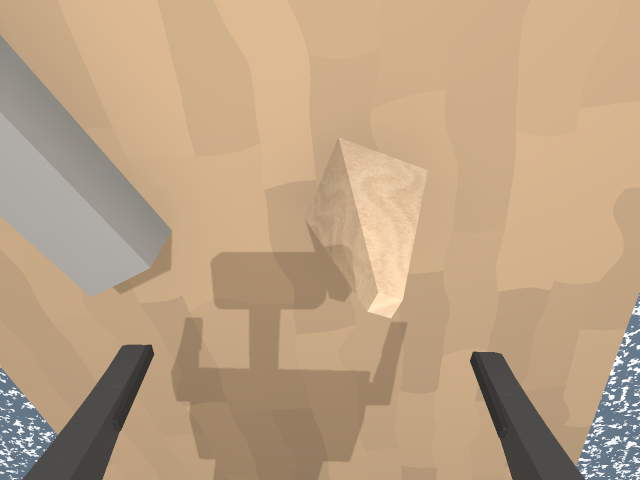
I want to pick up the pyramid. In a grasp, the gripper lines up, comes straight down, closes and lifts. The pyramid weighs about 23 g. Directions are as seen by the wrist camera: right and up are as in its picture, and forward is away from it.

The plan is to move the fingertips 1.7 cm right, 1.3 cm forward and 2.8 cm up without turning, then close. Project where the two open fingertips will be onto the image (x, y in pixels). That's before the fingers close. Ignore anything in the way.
(223, 250) and (509, 257)

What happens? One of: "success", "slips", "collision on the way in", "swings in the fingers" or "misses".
success

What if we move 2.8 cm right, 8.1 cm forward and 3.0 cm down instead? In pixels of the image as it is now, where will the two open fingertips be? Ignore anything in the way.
(279, 368) and (467, 372)

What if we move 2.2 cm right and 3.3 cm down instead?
(231, 465) and (548, 471)

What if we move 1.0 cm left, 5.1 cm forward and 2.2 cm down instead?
(178, 370) and (401, 375)

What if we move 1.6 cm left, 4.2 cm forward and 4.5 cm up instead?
(156, 205) and (390, 210)
